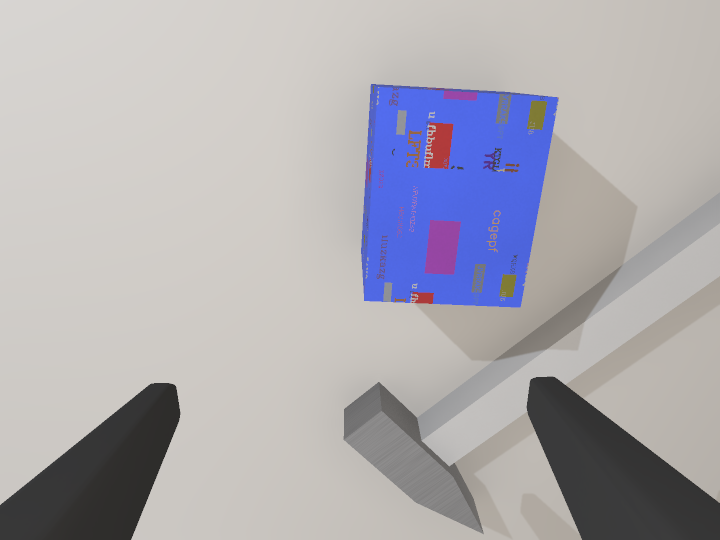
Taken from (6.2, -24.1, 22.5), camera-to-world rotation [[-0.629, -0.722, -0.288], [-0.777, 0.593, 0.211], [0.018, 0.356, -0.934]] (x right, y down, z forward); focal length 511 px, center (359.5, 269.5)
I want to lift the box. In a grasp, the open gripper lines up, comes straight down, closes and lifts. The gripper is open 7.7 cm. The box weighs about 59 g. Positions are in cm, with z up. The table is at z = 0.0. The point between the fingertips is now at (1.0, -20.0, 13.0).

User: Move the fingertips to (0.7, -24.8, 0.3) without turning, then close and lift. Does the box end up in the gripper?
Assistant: Yes.

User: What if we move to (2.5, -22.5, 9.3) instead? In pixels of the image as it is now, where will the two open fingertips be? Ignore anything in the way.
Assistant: (245, 232) and (532, 229)

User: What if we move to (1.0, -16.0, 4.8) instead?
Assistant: (173, 329) and (373, 326)
